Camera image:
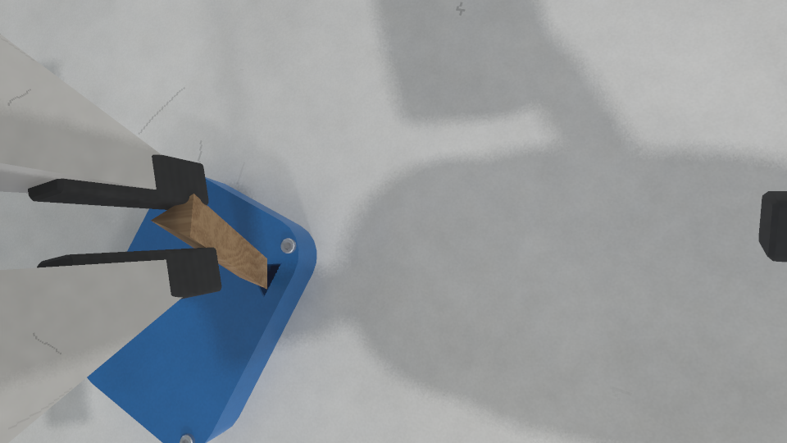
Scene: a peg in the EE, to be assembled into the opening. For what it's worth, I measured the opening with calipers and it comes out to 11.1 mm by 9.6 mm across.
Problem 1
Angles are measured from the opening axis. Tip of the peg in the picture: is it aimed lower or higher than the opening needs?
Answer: lower
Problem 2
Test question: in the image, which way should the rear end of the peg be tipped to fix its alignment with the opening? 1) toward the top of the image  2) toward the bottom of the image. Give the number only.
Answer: 2
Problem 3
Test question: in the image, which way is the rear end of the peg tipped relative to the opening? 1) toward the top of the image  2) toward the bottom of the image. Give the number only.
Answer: 1
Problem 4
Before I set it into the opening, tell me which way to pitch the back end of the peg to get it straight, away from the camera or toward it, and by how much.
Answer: Away from the camera by 11°
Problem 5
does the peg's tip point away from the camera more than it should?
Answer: yes
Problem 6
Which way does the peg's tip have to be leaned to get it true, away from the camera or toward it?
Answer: Toward
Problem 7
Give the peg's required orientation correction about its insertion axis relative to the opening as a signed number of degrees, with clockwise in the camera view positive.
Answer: 38°
